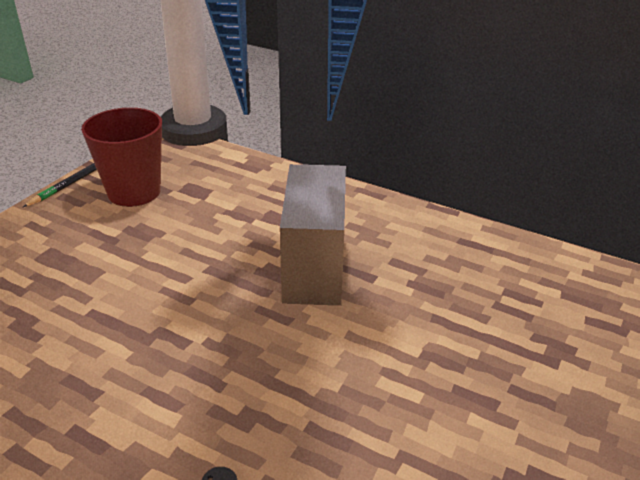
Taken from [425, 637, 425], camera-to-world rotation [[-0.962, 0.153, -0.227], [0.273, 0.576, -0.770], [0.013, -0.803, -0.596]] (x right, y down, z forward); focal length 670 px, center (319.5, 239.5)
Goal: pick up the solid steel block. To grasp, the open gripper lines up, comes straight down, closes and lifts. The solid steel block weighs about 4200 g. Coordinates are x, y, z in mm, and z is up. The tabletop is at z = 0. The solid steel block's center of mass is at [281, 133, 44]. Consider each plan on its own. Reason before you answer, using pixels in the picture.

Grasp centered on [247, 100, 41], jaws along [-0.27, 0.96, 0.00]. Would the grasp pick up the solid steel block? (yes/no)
Open fingertips: [320, 196] and [357, 230]
Their height above the table: 41 mm
Way in: clear.
The fingers overlap it by 47 mm from their tips.
They meet a corner or a slope.
That's too steep for friction to hold.
Answer: no

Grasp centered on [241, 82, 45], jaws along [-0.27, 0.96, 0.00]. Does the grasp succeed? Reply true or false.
Open fingertips: [321, 182] and [358, 214]
Their height above the table: 45 mm
Way in: clear.
The fingers overlap it by 42 mm from their tips.
They meet a corner or a slope.
That's too steep for friction to hold.
Answer: false
